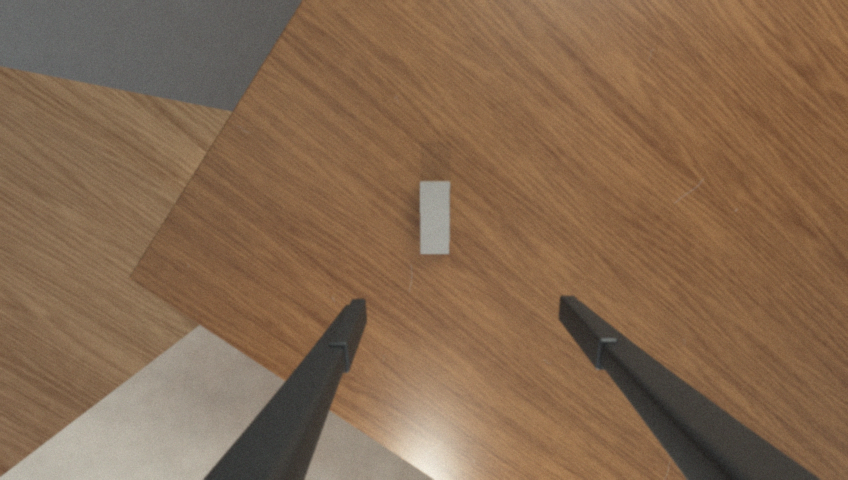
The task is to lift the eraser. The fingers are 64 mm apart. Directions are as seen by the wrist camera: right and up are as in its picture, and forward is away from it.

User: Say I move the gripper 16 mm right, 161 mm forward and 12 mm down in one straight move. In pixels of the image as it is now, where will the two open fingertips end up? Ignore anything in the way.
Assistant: [419, 285] and [500, 284]

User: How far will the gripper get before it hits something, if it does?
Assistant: All the way
